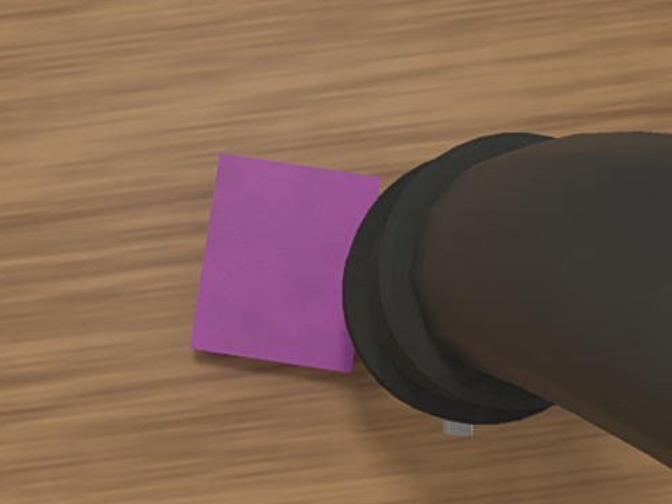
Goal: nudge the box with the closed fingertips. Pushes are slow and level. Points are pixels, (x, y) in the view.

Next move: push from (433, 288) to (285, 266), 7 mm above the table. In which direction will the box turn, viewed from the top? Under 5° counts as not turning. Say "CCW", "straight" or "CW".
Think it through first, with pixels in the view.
In the view, it goes mostly left.
The center of mass is at (285, 265).
The push's line passes through the center of mass.
Pushing left, through the center of mass, slides it with almost no turn.
Answer: straight
